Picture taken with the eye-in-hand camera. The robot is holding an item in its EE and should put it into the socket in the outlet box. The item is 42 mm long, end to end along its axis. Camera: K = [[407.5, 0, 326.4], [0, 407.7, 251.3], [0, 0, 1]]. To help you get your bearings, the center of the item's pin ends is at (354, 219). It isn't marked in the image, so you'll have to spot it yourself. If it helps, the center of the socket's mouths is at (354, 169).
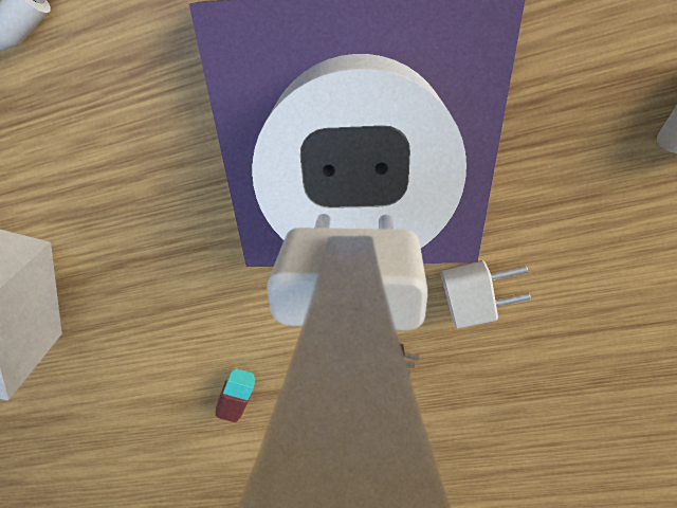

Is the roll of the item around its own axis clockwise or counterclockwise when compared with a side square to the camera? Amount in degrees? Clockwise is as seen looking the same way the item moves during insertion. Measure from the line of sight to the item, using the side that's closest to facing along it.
6 deg counterclockwise
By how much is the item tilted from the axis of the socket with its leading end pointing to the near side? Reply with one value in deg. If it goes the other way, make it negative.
-3
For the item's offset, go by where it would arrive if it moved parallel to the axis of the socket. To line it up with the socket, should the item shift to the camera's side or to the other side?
the camera's side
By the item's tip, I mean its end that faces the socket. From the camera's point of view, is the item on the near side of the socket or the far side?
The far side.
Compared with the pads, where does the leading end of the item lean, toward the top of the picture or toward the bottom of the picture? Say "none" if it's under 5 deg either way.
none
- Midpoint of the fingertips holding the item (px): (350, 268)
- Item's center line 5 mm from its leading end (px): (353, 227)
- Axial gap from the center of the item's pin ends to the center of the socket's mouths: 29 mm
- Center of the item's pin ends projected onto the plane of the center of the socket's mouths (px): (354, 179)
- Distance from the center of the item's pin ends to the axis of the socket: 4 mm
